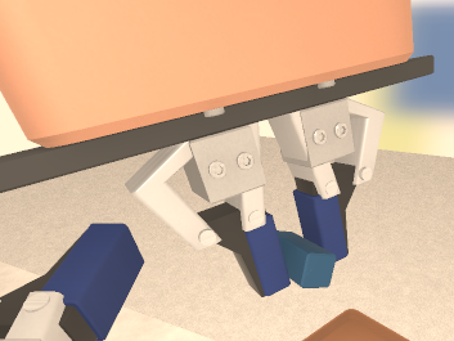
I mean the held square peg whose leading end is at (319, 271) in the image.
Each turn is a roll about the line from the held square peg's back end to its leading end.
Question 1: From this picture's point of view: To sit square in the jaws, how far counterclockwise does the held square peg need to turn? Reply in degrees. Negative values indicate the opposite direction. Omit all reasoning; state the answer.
28
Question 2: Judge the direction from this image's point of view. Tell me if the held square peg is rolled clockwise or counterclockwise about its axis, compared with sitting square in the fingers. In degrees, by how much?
28° clockwise
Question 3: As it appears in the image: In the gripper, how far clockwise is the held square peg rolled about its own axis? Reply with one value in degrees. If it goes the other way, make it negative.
28
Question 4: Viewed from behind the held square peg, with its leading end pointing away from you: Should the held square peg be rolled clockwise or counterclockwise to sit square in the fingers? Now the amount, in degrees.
28° clockwise
